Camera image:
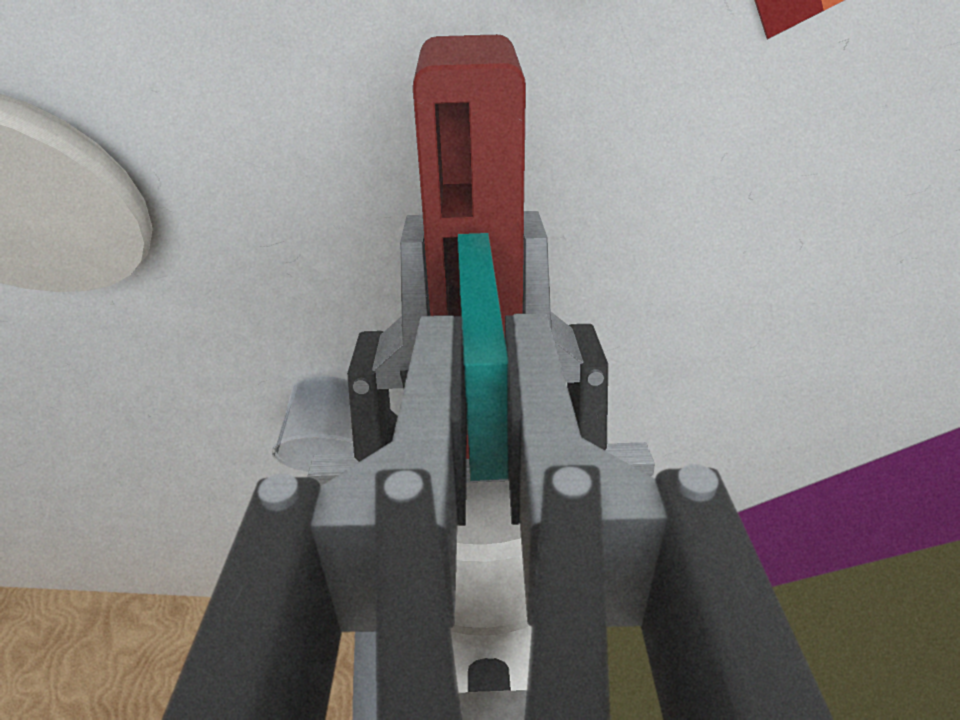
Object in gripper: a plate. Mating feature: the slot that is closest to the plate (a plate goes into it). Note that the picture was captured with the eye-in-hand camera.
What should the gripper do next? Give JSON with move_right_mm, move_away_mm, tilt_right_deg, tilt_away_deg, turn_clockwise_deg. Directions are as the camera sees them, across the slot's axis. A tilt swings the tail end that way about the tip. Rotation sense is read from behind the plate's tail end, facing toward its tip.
{"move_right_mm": -3.5, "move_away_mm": 3.4, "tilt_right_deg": -1, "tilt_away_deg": 3, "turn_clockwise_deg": 0}
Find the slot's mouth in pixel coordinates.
[460, 285]
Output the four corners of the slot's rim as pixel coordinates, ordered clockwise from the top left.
[442, 238], [473, 237], [476, 328], [448, 329]
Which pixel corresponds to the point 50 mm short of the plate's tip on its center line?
[486, 412]
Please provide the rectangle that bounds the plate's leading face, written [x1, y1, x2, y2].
[457, 232, 490, 329]
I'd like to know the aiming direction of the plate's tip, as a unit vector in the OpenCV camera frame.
[-0.05, -0.54, 0.84]
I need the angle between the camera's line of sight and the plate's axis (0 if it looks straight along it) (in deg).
26°
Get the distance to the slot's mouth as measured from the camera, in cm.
16.4 cm
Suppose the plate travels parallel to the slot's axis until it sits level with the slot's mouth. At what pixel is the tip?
[474, 272]
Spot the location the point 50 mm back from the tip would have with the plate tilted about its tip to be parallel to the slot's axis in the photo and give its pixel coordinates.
[480, 422]
